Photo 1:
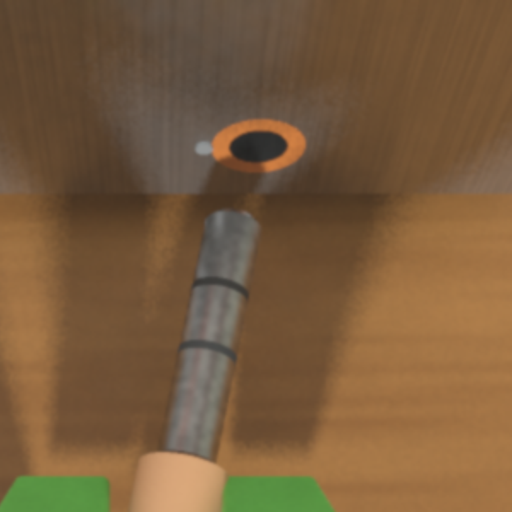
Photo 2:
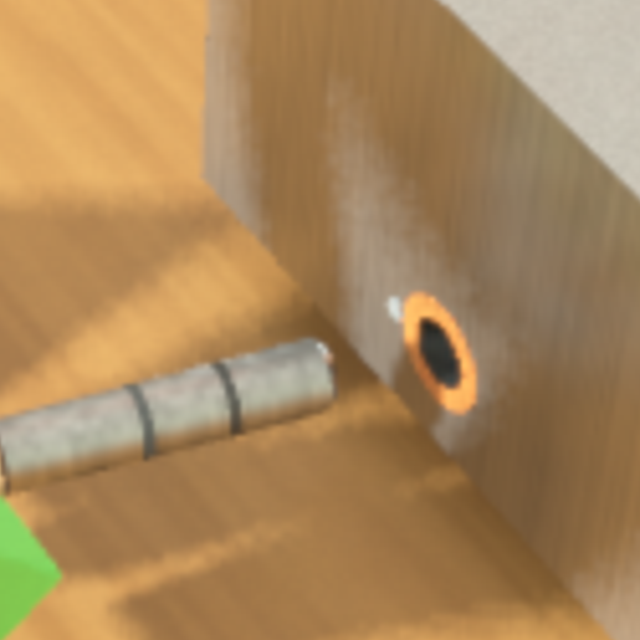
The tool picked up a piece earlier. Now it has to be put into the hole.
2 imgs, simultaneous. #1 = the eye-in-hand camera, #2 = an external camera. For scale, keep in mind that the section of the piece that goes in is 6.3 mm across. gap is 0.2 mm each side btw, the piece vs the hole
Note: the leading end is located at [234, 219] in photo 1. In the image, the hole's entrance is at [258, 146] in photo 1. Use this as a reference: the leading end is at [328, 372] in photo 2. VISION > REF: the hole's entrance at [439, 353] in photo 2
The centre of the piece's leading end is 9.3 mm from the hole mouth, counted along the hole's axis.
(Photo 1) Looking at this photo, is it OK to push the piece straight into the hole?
Not yet. Swing the piece's rear end 11° right, pivoting on its leading end. Move the piece 3 mm right. Then guide it straight in.
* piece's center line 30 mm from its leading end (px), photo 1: [183, 470]
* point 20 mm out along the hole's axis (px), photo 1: [262, 307]
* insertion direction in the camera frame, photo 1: [0.00, -0.95, 0.30]
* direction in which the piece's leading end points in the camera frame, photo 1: [0.19, -0.93, 0.30]
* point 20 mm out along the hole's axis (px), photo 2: [238, 444]
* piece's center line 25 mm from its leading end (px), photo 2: [44, 446]
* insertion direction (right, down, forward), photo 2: [0.84, -0.36, 0.41]
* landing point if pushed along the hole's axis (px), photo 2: [420, 331]
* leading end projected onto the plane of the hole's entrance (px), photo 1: [233, 145]
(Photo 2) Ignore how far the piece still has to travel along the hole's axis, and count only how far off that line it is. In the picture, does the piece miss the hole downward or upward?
It misses upward in the picture.
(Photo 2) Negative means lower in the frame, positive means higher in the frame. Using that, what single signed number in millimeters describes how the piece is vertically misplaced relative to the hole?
+2 mm
